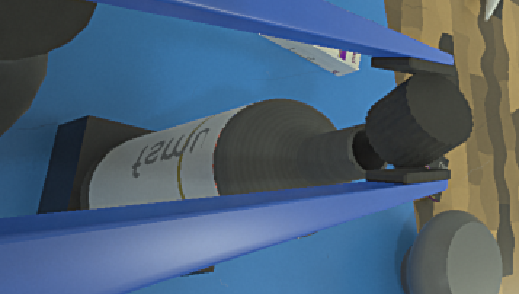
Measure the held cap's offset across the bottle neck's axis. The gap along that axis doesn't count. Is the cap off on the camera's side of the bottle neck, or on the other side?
the camera's side
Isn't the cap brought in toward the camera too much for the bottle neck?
Yes
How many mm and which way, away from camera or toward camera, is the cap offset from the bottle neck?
0.8 mm toward the camera.
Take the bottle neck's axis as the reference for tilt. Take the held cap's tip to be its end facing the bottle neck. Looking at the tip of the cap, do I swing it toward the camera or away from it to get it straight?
Toward
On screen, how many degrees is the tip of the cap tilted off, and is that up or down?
16°, down
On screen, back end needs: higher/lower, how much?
Lower, 16°
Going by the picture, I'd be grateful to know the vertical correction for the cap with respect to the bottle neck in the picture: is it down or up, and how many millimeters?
Down, 1.6 mm
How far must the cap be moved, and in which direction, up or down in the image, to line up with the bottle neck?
1.6 mm down
